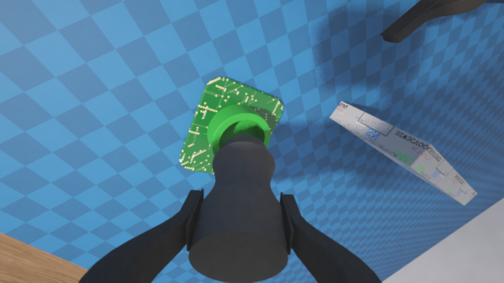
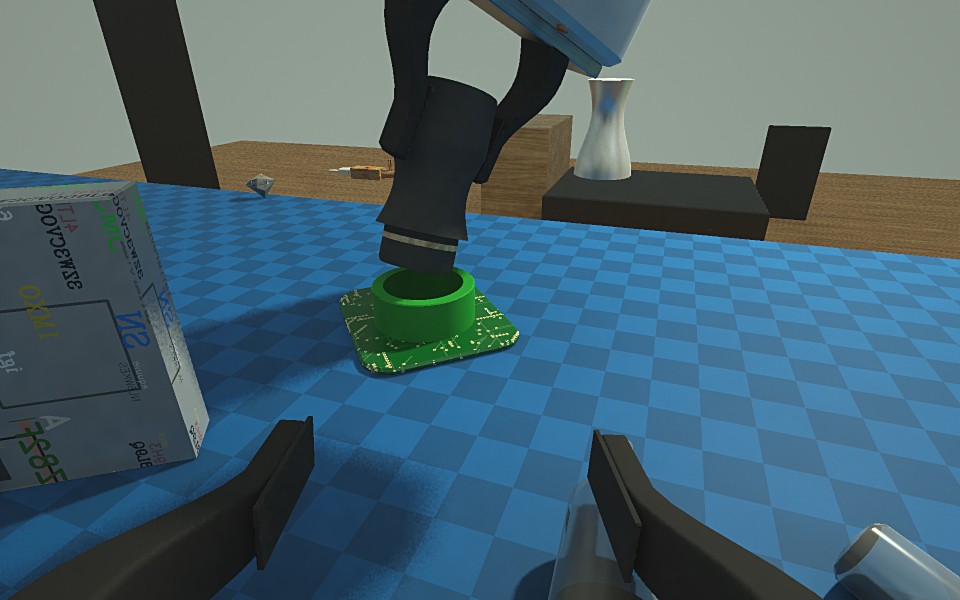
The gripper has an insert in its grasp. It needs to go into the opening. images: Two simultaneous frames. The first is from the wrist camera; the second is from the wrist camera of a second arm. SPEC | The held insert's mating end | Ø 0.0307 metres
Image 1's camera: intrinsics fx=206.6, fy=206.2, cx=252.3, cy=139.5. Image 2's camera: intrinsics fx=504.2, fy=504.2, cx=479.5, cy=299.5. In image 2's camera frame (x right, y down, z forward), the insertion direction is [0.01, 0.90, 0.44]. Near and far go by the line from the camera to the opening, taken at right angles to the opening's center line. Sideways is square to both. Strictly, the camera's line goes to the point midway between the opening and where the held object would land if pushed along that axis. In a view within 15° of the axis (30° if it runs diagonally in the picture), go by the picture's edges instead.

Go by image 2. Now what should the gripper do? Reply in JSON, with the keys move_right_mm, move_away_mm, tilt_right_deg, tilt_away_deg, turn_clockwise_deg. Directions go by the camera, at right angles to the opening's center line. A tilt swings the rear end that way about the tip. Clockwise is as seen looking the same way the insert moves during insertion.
{"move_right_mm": 2.9, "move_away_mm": -4.4, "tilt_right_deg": -15, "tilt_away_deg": -16, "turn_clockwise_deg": 0}
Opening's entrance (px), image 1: (242, 142)
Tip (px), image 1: (244, 152)
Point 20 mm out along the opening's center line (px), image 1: (253, 158)
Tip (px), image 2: (415, 266)
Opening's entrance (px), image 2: (423, 282)
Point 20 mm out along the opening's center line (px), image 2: (420, 235)
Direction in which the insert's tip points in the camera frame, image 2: [-0.21, 0.97, 0.15]
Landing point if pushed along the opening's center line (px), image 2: (416, 278)
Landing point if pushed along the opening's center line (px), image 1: (241, 148)

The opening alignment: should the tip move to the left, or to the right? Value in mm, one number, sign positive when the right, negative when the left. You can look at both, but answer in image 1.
2.9
